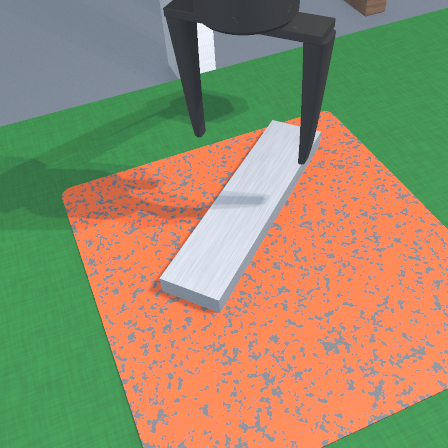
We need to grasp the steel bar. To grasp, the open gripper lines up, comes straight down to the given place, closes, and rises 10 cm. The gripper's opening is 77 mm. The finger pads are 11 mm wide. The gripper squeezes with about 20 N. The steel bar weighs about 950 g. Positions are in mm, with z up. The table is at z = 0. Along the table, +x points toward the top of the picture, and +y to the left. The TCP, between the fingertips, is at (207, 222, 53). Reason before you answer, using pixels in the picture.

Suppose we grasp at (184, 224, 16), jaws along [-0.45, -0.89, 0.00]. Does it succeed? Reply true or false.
Open fingertips: (203, 192) and (297, 221)
Their height above the table: 16 mm
Way in: clear.
Between the pads: nothing. They close 2 mm short of it.
Answer: false
